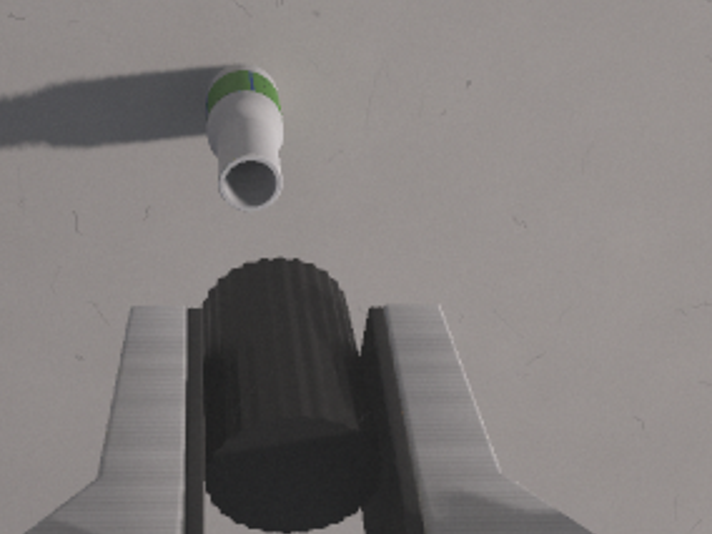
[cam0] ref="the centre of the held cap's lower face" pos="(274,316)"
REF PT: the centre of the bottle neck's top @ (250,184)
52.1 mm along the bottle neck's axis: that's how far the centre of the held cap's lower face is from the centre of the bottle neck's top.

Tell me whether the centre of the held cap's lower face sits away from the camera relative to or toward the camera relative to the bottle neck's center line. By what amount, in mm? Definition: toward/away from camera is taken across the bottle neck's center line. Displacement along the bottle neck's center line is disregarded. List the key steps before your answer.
Leading end at (274,316), bottle neck at (250,184)
Gap along the axis ≈ 52.1 mm
Pushed straight on, it lands at (253,136)
Its miss has a component of 47.6 px toward the camera
Scale that way ≈ 5.27 px/mm
Offset = 47.6 / 5.27 = 9.0 mm
Answer: Toward, 9.0 mm
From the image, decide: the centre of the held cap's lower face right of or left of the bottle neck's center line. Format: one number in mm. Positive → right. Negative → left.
1.4
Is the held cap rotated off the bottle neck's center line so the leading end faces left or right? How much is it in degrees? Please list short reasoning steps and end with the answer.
Leading end at (274,316)
20 mm back along its center line: (289,440)
If it were straight, that would be at (287,429)
The difference has a component of 1.1 px right
At about 9.67 px/mm, that's 1.1 / 9.67 = 0.1 mm
Its tail end leans asin(0.1 / 20) = 0° that way
Answer: 0°
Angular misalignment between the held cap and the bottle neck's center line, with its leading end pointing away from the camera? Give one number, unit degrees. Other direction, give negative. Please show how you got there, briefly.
If it were straight, the held cap would be seen about 36° from end-on
It's seen about 41° from end-on
Its tail end leans 41 - 36 = 5° away from the camera, so its leading end points toward the camera
Answer: -5
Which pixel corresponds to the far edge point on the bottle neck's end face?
(253,212)
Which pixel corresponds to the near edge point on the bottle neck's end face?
(247,155)
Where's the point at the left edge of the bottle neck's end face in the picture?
(218,187)
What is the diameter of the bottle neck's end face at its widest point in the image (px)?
64 px
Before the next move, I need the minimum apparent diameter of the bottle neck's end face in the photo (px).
57 px
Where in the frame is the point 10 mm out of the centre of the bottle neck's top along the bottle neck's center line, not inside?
(253,212)
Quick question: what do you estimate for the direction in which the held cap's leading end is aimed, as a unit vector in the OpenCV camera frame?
[-0.04, -0.62, 0.79]
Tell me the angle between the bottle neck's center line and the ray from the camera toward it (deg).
28°
